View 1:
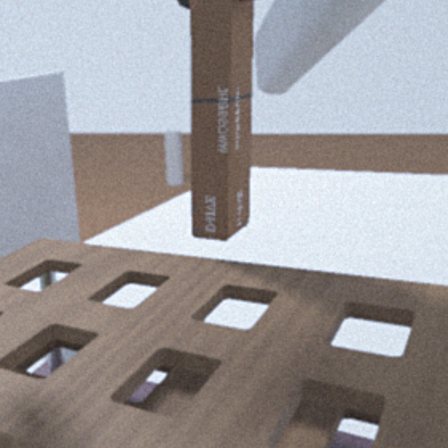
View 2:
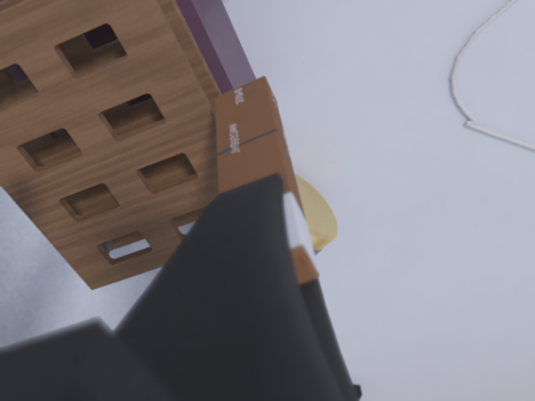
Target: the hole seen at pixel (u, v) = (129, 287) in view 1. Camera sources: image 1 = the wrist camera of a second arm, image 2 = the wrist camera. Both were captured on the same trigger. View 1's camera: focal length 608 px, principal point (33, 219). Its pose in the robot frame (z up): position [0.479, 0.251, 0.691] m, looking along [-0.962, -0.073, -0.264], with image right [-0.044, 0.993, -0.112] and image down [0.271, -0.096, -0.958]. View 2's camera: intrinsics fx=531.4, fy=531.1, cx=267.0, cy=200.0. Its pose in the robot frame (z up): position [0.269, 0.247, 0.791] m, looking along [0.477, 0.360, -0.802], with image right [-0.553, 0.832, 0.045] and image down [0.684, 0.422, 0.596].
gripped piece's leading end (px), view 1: (221, 232)
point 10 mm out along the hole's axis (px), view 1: (126, 244)
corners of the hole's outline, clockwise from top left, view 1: (85, 299), (127, 270), (172, 276), (132, 308)
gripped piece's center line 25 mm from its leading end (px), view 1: (221, 134)
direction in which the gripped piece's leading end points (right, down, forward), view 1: [0.07, 0.97, 0.24]
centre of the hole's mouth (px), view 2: (132, 117)
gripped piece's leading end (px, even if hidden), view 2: (245, 98)
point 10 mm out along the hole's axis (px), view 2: (126, 133)
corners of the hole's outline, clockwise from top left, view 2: (96, 113), (149, 92), (167, 122), (116, 142)
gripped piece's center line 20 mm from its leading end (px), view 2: (250, 130)
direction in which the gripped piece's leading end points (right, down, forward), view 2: [-0.10, -0.60, 0.80]
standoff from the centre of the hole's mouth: 2.3 mm
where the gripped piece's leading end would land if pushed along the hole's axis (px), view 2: (245, 95)
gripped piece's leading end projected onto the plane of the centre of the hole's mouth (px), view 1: (221, 240)
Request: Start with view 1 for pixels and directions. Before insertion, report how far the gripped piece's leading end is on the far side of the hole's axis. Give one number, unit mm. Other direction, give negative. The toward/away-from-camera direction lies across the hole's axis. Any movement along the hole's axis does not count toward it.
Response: 29.7
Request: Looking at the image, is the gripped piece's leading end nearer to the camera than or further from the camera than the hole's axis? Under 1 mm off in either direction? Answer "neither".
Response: further
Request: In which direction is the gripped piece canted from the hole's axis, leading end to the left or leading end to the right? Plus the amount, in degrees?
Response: 2 degrees left
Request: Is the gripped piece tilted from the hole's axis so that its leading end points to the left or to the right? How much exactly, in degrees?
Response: 2 degrees left
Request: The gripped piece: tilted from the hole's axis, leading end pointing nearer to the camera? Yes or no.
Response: yes
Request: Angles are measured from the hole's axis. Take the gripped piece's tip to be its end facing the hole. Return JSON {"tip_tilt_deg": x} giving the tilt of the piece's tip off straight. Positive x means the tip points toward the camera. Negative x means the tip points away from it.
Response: {"tip_tilt_deg": 2}
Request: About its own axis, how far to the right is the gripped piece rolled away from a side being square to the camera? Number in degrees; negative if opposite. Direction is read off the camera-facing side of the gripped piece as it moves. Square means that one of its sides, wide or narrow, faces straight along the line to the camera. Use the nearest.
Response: -19
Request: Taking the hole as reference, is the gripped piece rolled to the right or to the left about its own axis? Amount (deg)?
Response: 1 degree right
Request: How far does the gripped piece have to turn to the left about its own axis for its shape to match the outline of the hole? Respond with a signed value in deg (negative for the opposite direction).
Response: 1
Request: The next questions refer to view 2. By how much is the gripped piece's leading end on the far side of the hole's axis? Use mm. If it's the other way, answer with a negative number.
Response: -15.1
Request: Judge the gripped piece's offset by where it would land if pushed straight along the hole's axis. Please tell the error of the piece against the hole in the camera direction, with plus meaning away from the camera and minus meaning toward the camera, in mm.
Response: -15.1 mm
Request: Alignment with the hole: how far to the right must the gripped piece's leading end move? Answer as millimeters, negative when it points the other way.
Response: -33.3
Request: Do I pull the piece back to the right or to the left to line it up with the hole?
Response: left
